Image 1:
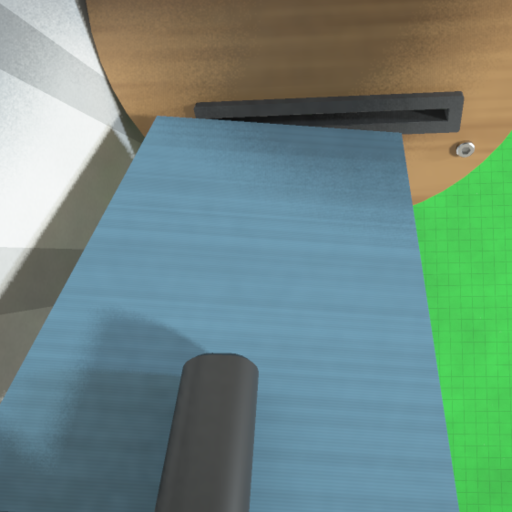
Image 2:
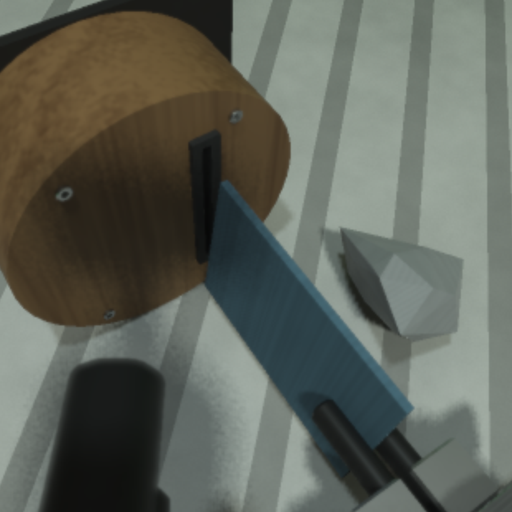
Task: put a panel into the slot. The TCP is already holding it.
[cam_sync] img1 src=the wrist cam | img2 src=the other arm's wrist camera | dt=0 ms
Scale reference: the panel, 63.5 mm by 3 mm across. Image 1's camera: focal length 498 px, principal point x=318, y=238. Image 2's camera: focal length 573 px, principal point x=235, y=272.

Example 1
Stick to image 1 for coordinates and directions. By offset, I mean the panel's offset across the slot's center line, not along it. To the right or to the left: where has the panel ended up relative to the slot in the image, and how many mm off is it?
To the left, 12 mm

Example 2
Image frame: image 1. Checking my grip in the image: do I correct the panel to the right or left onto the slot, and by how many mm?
Right, 12 mm

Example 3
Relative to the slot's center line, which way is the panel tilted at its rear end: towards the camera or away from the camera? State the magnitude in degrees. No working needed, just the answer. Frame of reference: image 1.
0.0 degrees

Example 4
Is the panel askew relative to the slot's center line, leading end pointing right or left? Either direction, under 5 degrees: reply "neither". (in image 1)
neither

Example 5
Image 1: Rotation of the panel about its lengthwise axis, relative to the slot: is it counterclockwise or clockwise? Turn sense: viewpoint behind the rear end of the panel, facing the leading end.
Clockwise

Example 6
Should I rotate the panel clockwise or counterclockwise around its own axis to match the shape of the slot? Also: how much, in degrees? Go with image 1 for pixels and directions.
Counterclockwise, 7.1 degrees
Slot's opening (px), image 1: x=327, y=119
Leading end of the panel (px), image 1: x=279, y=129
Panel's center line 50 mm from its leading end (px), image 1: x=254, y=268
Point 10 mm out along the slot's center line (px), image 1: x=326, y=140
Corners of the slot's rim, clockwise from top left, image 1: x=209, y=118, x=448, y=108, x=447, y=121, x=211, y=130
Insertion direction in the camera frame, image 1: [0.04, -0.69, 0.73]
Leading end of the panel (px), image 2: x=214, y=238
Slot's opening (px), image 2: x=208, y=208
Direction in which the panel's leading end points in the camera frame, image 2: [-0.54, -0.73, 0.42]
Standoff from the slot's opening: 5 mm
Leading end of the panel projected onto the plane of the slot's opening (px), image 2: x=207, y=228
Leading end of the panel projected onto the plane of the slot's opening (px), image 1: x=281, y=118

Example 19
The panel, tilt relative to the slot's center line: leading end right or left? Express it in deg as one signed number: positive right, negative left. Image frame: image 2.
0.0
